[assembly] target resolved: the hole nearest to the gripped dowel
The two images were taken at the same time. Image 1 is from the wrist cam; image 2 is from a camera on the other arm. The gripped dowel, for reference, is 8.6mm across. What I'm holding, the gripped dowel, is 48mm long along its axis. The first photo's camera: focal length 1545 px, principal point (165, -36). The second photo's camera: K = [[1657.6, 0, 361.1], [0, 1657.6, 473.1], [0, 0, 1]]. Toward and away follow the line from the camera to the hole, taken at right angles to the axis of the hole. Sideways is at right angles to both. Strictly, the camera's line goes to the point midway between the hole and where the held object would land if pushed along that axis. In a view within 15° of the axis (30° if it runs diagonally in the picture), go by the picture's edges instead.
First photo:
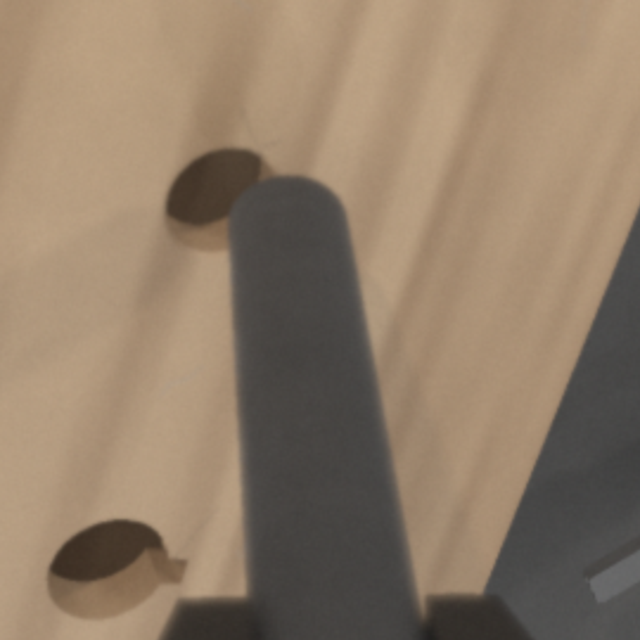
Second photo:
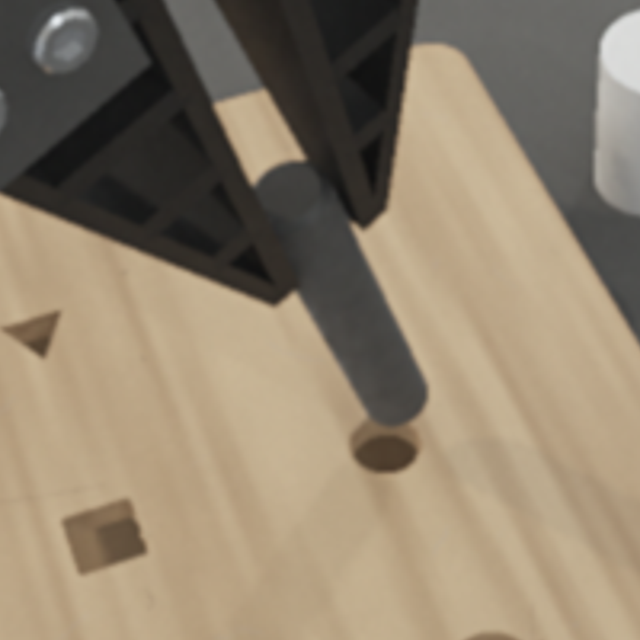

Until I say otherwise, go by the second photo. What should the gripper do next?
Tilt the gripped dowel's back end 12° to the right and 10° away from the viewer, pivoting on its leading end. Shift the gripped dowel 1.6 mm to the left and 2.8 mm toward the viewer. Then guide it straight in.
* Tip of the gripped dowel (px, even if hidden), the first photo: (287, 220)
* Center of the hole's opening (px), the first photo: (223, 202)
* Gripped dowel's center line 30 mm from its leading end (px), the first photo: (322, 520)
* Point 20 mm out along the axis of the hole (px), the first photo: (318, 360)
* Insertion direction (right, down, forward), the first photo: [-0.27, -0.36, 0.89]
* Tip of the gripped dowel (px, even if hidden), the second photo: (397, 398)
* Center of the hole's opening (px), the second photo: (385, 443)
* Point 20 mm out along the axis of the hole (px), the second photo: (381, 345)
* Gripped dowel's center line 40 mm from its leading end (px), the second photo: (308, 232)
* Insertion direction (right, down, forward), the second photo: [0.03, 0.56, 0.83]
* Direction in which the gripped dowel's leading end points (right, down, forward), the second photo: [0.25, 0.39, 0.89]
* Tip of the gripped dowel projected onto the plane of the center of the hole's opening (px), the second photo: (397, 424)
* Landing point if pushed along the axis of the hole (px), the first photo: (261, 181)
